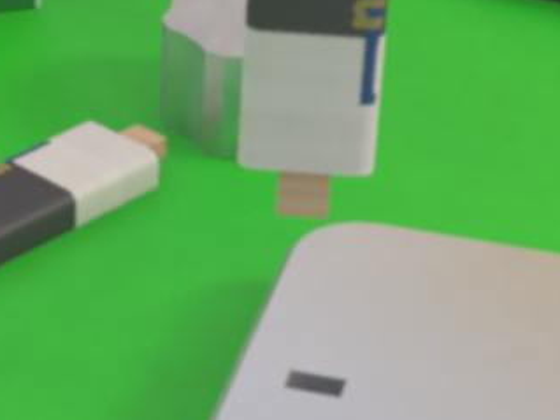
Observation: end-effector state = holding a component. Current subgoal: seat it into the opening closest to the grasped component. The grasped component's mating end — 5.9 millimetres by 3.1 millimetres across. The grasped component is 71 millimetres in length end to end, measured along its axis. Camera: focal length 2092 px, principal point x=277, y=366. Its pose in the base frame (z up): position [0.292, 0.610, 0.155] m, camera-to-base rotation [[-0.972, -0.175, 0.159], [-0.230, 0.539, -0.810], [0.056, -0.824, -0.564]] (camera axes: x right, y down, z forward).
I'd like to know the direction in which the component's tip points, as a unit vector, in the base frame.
[0.00, 0.00, -1.00]
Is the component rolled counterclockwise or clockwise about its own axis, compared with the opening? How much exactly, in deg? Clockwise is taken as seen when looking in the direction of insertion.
counterclockwise, 11 degrees
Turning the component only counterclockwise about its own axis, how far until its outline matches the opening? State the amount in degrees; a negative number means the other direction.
-11
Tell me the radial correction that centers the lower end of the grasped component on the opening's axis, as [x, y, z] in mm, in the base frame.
[-3.5, 2.1, 0.0]
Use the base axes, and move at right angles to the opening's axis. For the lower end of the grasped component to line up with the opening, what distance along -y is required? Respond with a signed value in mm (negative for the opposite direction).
-2.1
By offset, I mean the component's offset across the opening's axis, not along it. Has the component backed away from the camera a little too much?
Yes
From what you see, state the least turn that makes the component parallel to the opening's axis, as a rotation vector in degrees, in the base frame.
[0, 0, 0]
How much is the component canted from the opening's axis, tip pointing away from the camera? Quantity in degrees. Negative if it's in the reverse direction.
0
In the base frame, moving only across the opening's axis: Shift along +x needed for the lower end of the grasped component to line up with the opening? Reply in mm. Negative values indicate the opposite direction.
-3.5
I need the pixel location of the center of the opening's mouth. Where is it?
x=315, y=382
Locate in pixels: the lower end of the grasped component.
x=302, y=210
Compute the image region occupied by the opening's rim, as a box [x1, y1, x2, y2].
[284, 368, 346, 396]
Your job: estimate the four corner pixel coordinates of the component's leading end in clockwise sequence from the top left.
x=276, y=202, x=327, y=205, x=327, y=219, x=275, y=215
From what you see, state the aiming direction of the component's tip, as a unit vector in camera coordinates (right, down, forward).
[-0.06, 0.82, 0.56]
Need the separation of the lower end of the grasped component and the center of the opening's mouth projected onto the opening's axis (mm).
22.0 mm
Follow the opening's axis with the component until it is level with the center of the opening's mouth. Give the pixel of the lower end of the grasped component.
x=290, y=367
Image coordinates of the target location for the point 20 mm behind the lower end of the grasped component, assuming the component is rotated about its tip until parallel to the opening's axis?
x=313, y=53
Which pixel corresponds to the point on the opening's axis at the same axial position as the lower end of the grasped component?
x=328, y=224
